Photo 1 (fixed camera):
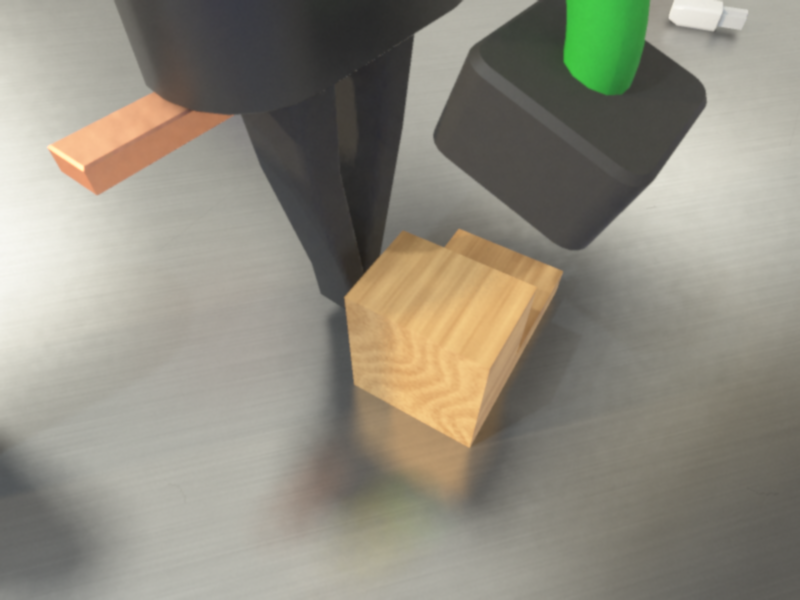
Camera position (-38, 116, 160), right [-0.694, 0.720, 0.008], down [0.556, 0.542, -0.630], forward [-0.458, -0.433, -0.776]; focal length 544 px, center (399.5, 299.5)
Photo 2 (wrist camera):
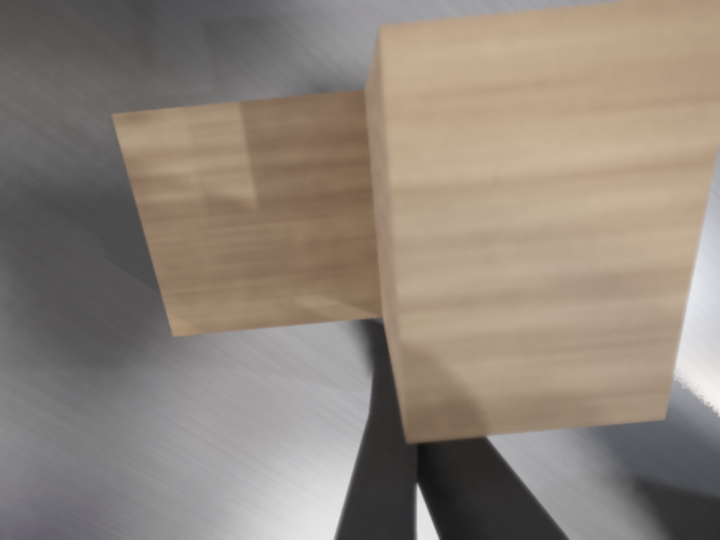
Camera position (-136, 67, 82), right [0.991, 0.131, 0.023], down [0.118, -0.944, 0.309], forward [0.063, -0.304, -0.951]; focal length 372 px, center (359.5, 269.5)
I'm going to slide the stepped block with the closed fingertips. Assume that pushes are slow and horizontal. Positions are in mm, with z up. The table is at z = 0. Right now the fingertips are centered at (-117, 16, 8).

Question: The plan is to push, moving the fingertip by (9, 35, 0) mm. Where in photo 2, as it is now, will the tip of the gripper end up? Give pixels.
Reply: (472, 248)

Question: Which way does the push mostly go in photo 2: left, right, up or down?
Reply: up

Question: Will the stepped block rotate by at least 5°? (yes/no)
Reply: yes
